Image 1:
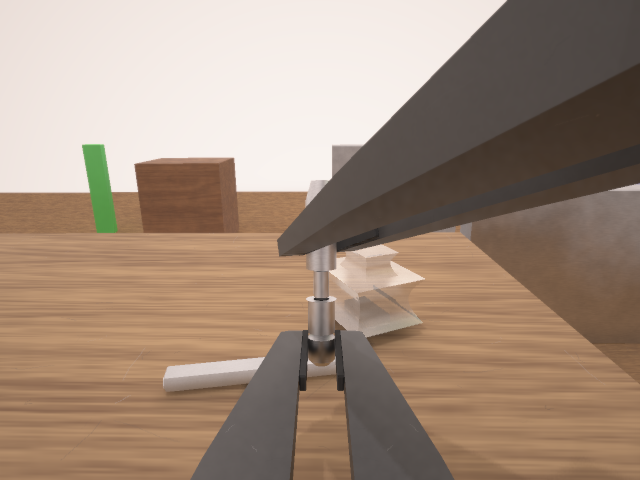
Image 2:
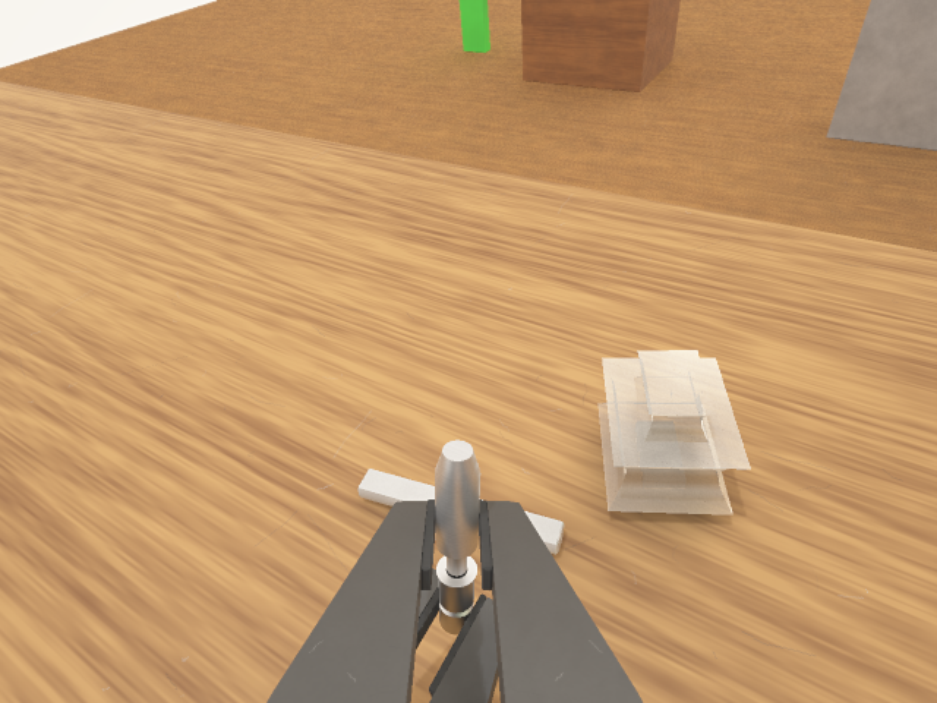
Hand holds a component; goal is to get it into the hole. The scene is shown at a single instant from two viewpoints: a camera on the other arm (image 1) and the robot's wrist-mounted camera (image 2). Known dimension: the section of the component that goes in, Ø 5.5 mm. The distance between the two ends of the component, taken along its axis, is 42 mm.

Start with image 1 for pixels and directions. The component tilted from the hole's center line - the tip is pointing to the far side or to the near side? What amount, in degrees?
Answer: 0°
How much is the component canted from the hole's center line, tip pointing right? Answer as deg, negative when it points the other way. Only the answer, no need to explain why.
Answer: 0
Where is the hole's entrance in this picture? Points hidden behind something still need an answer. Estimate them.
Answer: (321, 299)
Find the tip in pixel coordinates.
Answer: (321, 298)
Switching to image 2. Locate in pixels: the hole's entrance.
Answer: (456, 569)
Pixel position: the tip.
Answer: (456, 569)
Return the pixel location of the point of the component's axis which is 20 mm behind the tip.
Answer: (457, 517)
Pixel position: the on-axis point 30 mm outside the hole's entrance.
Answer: (457, 489)
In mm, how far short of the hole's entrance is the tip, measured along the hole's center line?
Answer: 0.2 mm
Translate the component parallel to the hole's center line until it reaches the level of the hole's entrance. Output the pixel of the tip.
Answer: (456, 569)
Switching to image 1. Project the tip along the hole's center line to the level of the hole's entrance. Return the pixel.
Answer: (321, 299)
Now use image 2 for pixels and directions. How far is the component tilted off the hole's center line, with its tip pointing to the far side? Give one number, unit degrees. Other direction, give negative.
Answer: 0
